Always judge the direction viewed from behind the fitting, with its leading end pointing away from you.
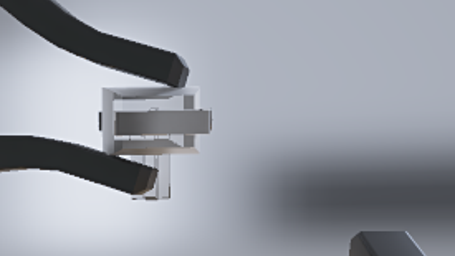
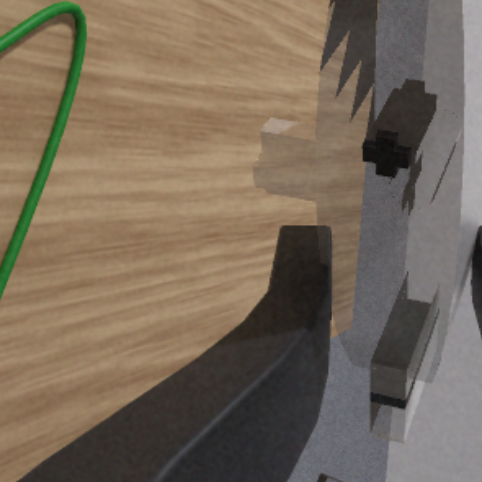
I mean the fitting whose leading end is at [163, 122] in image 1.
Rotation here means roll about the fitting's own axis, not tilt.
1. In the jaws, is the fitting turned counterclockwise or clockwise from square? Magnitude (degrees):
Clockwise, 18 degrees

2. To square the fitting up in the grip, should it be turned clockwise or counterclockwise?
Counterclockwise
